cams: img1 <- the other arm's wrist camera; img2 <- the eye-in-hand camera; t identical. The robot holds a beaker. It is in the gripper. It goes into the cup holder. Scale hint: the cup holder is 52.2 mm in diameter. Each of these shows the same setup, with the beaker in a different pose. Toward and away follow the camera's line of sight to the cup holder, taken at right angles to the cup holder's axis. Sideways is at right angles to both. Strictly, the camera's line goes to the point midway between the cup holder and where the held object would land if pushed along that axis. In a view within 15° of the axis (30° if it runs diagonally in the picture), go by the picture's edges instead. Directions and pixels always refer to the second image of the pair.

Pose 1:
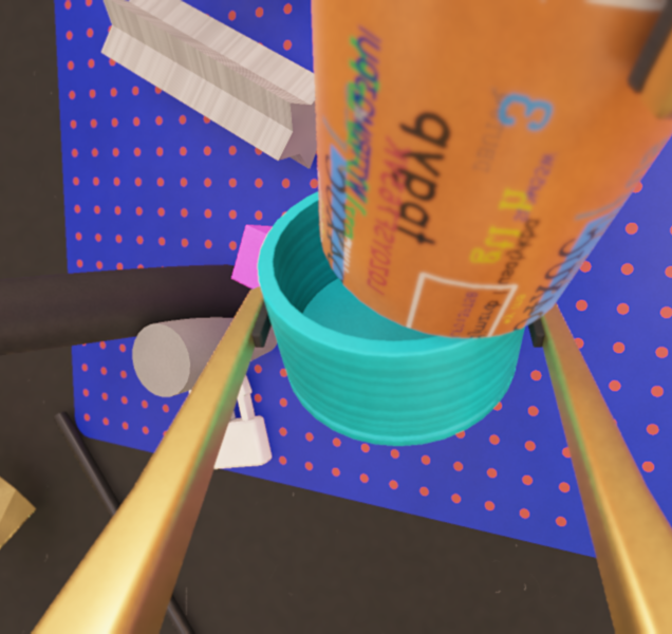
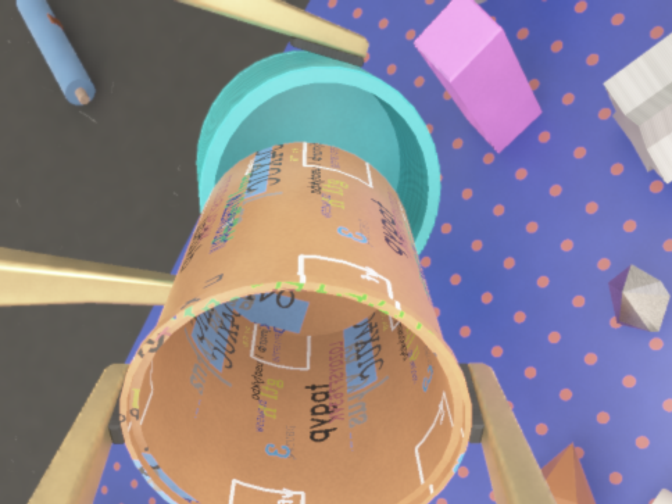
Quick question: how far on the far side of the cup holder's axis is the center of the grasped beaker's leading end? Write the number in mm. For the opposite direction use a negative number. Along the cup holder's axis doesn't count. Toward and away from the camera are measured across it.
5.6
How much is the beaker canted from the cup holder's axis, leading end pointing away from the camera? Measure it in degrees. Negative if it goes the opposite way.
-2
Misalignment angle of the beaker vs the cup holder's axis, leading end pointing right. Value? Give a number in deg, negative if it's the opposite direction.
12
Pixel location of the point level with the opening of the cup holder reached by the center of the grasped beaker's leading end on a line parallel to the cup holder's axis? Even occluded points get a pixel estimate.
[300, 240]
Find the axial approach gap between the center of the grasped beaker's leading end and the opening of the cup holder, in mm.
6.4 mm

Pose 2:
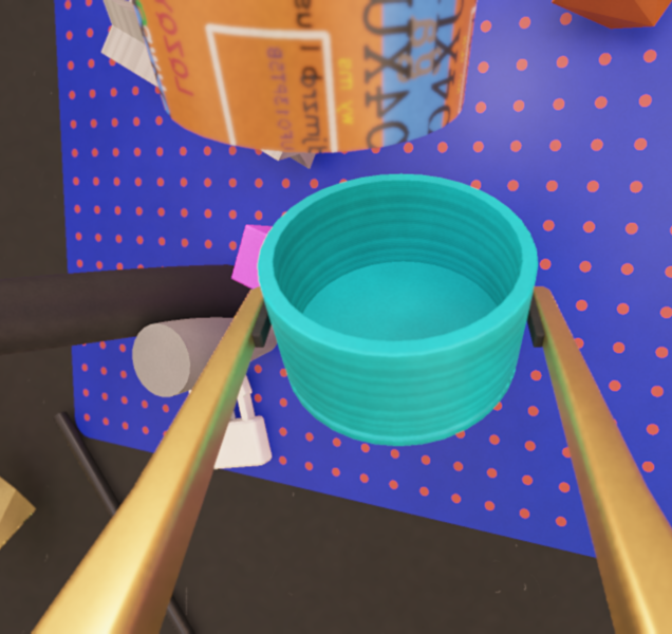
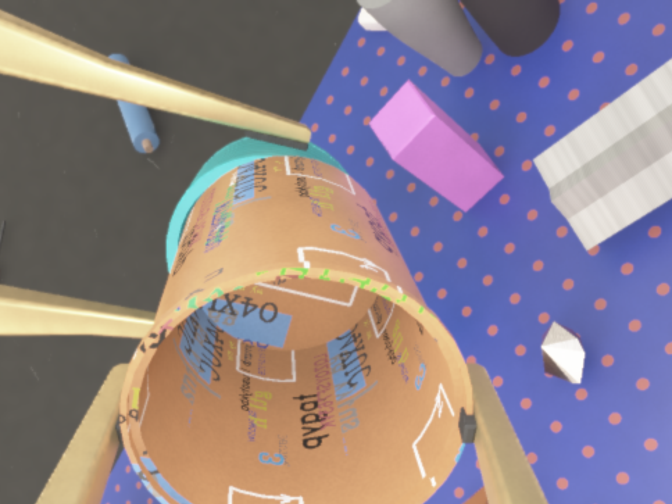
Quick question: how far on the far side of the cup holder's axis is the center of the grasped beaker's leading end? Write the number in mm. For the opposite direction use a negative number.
-12.6
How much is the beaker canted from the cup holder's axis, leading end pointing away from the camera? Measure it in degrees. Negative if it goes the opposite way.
-3
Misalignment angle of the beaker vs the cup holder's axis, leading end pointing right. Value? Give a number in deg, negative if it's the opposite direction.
-5
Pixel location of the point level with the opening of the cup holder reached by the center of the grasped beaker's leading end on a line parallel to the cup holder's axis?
[292, 223]
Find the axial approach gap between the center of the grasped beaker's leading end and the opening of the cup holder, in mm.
31.0 mm
